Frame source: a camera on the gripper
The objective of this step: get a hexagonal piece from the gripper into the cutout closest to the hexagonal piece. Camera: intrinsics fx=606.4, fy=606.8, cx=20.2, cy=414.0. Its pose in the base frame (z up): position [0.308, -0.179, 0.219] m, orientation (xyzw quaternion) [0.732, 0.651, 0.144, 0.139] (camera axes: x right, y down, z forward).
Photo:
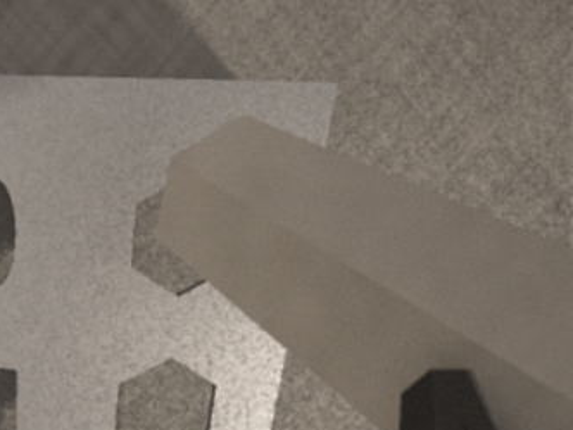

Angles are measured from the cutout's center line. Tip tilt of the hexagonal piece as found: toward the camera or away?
As found, the tip is tilted 18° toward the camera.
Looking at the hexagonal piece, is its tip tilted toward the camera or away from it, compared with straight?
toward
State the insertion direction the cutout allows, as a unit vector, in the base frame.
[0.00, 0.00, -1.00]
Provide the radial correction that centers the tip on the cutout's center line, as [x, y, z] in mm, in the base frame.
[13.6, 3.7, 0.0]
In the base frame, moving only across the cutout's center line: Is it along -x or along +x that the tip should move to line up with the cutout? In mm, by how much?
+x, 13.6 mm
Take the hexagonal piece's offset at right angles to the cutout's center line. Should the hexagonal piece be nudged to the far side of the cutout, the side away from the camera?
Yes
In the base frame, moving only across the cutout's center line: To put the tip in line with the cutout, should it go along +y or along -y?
+y
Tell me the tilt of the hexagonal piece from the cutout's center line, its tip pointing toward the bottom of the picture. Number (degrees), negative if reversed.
-10
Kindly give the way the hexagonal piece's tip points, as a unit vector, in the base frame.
[-0.28, -0.21, -0.94]
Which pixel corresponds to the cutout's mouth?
[185, 236]
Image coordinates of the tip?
[221, 197]
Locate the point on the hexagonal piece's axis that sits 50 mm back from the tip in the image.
[392, 304]
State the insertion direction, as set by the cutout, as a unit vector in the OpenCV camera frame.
[-0.03, -0.39, 0.92]
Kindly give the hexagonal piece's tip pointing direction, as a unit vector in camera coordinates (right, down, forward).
[-0.27, -0.60, 0.76]
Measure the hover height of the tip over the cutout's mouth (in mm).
40.8 mm
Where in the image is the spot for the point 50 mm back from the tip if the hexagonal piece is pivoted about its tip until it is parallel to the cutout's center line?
[342, 219]
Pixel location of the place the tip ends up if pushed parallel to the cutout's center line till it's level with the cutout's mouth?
[171, 187]
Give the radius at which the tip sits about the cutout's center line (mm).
14.1 mm
